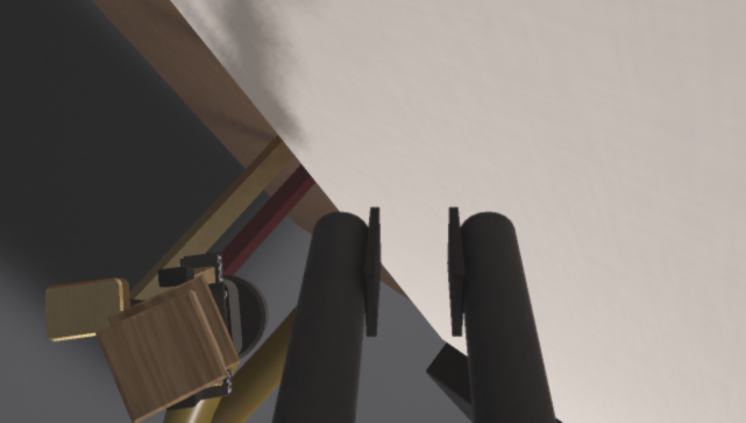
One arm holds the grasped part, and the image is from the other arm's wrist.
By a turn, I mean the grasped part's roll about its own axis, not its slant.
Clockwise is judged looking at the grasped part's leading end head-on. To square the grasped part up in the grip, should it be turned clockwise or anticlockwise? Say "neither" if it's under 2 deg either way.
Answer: Clockwise
